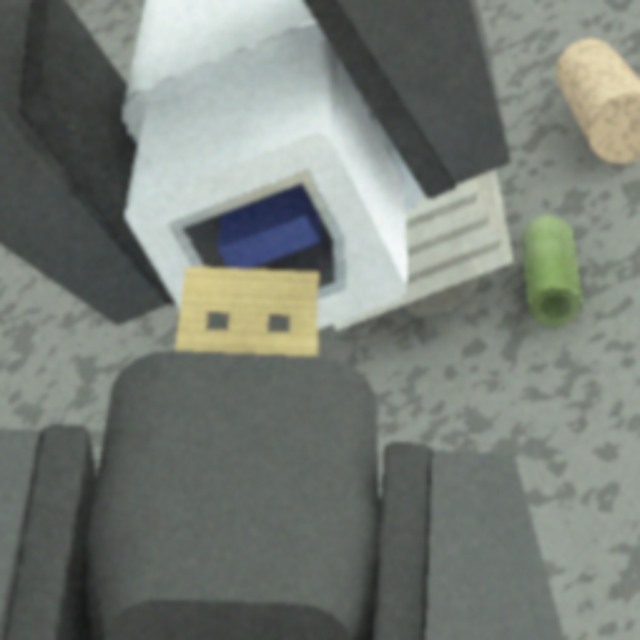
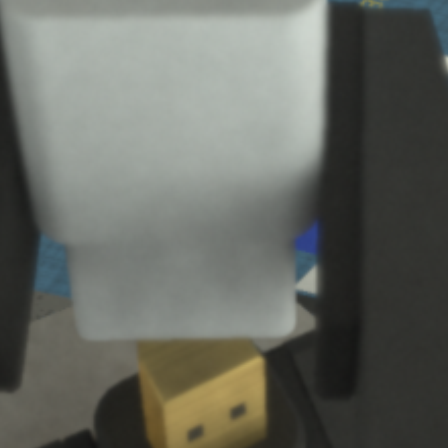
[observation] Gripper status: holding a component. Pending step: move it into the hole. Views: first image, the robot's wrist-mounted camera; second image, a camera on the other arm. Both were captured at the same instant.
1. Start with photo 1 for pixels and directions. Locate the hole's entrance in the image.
[268, 252]
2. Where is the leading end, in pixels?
[249, 316]
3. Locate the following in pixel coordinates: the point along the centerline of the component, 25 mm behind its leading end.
[232, 601]
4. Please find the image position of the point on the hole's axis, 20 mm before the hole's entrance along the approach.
[254, 442]
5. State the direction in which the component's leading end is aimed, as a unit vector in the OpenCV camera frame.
[-0.04, -0.53, 0.84]
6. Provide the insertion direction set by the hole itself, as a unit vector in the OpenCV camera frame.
[-0.02, -0.53, 0.85]
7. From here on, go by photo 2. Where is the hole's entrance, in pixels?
[188, 248]
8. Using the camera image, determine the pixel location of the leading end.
[191, 341]
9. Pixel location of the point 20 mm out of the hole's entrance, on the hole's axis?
[198, 397]
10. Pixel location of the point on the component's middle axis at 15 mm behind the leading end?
[200, 441]
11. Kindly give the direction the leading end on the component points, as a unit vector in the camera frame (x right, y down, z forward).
[0.00, -0.74, -0.67]
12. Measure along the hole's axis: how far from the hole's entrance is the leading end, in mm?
9 mm
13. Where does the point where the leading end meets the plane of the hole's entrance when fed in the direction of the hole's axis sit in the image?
[186, 267]
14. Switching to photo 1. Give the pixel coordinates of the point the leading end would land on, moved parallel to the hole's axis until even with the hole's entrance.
[256, 234]
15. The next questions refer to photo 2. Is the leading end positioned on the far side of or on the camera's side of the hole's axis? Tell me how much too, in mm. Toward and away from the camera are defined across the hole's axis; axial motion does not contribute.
Camera's side, 2 mm
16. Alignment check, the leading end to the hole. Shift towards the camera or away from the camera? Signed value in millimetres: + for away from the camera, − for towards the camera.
2
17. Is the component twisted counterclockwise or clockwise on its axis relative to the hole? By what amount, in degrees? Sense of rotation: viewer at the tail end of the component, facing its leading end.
Clockwise, 27.4°
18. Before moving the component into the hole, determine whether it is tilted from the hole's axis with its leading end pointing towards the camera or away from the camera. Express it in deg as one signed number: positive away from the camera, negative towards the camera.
-0.7
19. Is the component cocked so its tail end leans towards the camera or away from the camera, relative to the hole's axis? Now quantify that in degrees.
Away, 0.7°
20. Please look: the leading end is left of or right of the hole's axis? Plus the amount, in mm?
0 mm
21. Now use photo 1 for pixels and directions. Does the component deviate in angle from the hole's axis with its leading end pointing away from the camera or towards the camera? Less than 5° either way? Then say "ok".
ok
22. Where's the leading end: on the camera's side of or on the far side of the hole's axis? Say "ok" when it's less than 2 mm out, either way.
ok
